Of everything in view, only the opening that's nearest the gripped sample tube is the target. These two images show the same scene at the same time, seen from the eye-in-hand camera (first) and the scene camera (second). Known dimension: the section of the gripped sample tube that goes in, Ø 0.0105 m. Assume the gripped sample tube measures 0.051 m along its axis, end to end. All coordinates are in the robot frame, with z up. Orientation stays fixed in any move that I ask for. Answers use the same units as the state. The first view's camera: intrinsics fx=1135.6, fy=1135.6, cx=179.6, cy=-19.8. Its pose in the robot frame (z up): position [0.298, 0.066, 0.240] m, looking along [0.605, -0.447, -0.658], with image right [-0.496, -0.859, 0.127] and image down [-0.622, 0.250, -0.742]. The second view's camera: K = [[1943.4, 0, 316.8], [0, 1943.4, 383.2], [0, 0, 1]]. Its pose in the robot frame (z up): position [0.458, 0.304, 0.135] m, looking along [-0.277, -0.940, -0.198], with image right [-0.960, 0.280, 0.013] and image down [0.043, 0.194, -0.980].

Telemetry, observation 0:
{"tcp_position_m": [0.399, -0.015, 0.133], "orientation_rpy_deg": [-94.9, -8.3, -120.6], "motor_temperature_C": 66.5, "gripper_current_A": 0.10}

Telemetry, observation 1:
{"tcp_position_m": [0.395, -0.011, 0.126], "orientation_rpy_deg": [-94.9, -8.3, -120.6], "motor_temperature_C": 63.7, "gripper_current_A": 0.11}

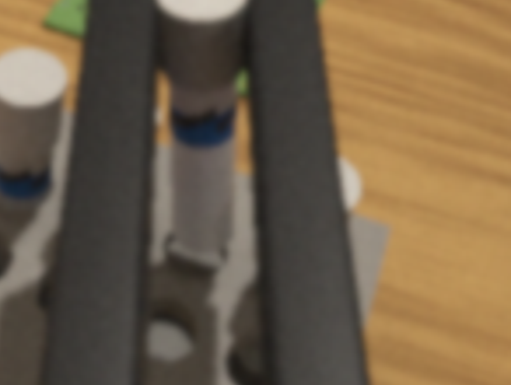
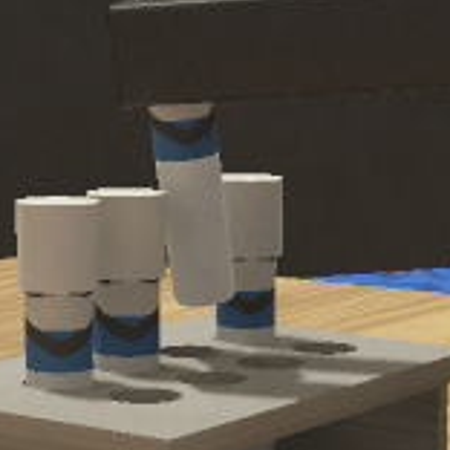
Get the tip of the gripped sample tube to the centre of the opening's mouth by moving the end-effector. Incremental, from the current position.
[0.003, -0.001, -0.009]
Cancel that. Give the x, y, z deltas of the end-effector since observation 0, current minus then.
[-0.004, 0.004, -0.007]
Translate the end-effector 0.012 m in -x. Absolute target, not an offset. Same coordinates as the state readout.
[0.383, -0.011, 0.126]
